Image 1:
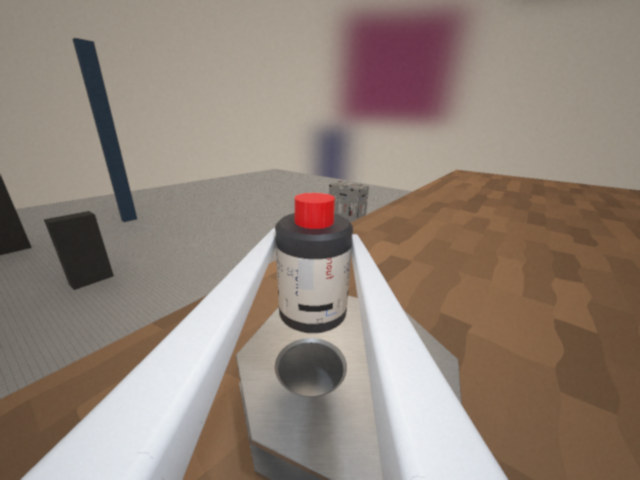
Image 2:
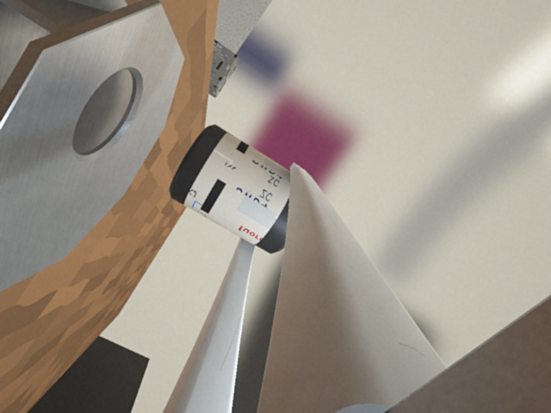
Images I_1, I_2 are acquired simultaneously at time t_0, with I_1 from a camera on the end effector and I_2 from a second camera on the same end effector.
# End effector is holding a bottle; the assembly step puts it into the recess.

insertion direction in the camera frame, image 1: [-0.03, 0.92, 0.40]
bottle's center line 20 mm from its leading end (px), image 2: (229, 182)
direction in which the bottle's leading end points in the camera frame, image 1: [-0.02, 0.92, 0.40]
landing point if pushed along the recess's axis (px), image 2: (117, 115)
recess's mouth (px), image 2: (111, 116)
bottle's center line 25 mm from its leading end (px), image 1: (313, 274)
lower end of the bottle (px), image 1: (312, 312)
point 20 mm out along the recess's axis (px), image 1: (311, 338)
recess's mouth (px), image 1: (311, 363)
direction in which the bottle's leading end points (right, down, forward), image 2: [-0.84, -0.51, -0.18]
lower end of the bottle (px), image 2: (190, 159)
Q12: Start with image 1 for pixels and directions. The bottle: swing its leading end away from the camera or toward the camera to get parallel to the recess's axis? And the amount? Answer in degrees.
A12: 0°
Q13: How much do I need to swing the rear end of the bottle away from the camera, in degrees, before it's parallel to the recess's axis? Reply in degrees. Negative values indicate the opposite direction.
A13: 0
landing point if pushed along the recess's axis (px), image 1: (311, 357)
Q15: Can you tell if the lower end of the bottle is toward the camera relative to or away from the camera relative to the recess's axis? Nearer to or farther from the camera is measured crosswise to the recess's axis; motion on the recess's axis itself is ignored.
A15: away
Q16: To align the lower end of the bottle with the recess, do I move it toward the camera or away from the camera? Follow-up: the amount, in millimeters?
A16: 5 mm toward
